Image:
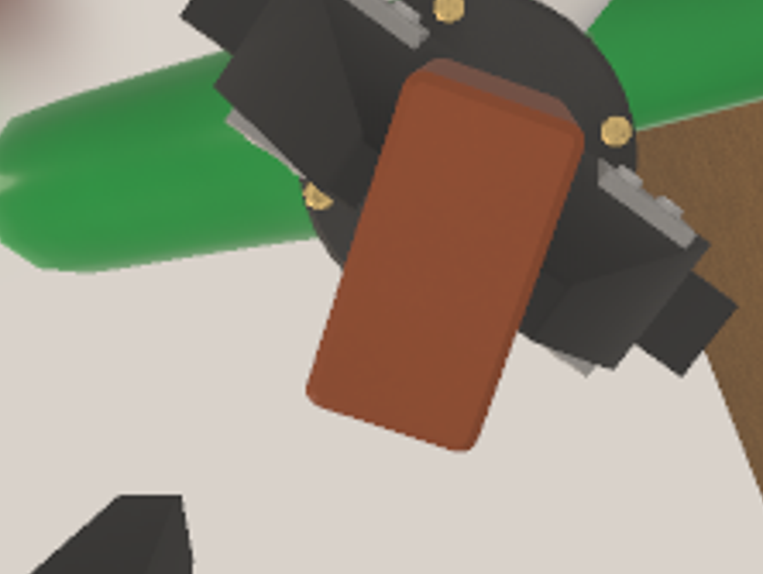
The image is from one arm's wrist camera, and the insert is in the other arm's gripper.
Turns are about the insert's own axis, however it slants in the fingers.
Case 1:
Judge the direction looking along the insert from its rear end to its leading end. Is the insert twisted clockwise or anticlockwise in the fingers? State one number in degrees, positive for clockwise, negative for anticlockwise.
16.7
